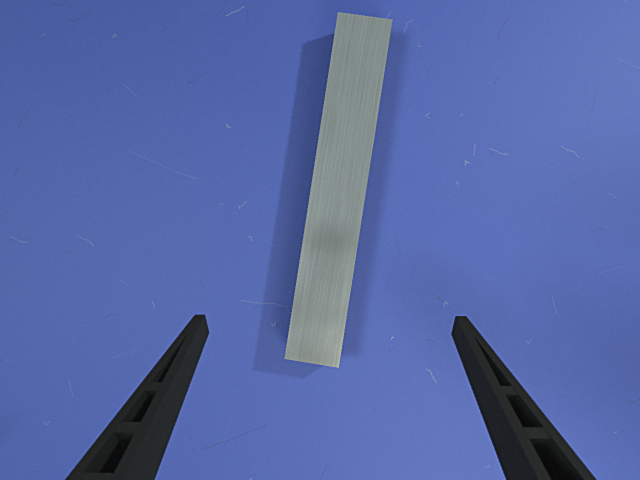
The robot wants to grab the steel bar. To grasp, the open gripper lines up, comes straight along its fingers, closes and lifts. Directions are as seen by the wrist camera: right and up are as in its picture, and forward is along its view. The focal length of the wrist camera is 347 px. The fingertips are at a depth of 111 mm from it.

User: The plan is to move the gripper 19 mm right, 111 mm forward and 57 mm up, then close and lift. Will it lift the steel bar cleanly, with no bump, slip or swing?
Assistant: Yes

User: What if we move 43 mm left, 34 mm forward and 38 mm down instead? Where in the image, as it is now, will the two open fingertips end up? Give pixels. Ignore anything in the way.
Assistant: (132, 395) and (319, 397)

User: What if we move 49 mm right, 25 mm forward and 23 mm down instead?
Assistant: (351, 365) and (553, 367)

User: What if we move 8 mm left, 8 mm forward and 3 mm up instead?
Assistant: (192, 310) and (421, 311)

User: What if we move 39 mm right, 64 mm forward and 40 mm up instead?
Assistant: (324, 215) and (481, 214)
